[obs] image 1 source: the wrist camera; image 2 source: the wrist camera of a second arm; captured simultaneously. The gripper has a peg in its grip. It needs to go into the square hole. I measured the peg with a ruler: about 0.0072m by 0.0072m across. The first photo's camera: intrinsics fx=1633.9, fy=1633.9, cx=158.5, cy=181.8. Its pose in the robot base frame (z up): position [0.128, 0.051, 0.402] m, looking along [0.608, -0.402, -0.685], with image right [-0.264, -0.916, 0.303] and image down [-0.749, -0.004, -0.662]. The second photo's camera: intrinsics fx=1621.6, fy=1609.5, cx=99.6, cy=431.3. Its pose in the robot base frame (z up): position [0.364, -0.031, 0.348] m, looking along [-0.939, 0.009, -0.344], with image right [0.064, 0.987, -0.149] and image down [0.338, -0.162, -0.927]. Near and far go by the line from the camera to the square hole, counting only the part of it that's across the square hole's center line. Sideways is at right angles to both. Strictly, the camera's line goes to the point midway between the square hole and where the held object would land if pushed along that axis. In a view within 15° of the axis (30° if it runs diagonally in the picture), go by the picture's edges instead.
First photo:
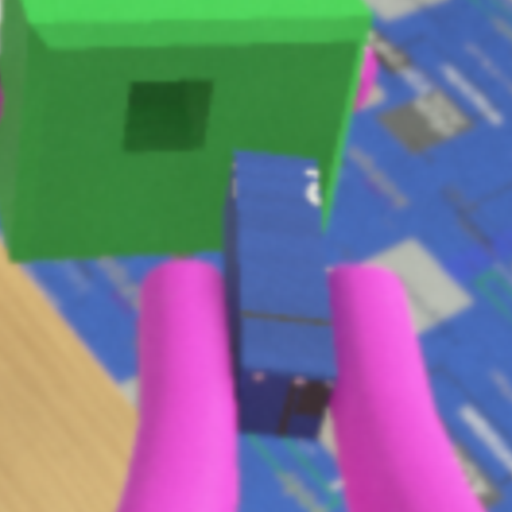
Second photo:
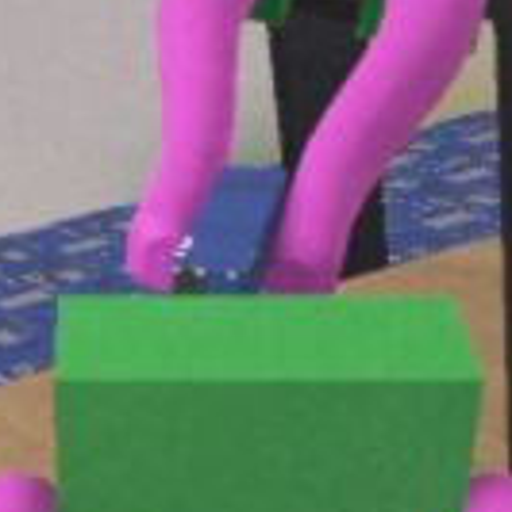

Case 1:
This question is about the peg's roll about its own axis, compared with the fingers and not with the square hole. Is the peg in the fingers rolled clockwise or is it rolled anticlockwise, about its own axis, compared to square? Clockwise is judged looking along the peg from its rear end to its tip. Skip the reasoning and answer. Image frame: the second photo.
Clockwise

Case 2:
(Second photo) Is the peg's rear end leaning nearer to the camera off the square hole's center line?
No

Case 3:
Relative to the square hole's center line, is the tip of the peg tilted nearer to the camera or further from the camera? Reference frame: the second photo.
Nearer

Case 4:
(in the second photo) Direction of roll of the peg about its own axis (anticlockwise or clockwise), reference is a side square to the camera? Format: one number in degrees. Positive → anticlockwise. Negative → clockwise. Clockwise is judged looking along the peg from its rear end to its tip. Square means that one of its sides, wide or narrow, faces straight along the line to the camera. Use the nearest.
-21

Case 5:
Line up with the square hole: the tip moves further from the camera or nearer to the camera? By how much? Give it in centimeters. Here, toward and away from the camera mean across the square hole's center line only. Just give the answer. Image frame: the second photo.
Further, 0.25 cm

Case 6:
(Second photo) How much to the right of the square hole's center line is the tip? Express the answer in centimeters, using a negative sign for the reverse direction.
-0.57

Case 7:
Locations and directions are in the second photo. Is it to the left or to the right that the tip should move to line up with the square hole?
Right

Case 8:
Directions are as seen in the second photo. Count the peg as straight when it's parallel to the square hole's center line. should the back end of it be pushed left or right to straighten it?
left

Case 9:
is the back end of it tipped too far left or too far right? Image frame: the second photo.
right
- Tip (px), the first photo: x=268, y=184
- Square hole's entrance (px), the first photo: x=167, y=116
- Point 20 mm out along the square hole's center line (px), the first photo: x=221, y=247
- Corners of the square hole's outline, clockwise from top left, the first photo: x=130, y=81, x=214, y=79, x=203, y=149, x=121, y=153
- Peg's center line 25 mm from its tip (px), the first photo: x=280, y=382
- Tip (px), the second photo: x=207, y=301
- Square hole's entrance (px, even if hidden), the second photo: x=281, y=383
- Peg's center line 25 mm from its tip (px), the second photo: x=250, y=205
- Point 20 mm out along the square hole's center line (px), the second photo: x=263, y=283
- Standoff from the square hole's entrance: 1.33 cm
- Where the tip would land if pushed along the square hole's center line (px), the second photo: x=214, y=369
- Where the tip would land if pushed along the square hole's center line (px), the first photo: x=229, y=102

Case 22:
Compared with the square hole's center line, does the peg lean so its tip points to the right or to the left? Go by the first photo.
Right

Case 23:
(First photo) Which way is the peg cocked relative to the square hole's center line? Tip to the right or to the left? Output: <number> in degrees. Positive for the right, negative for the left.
13
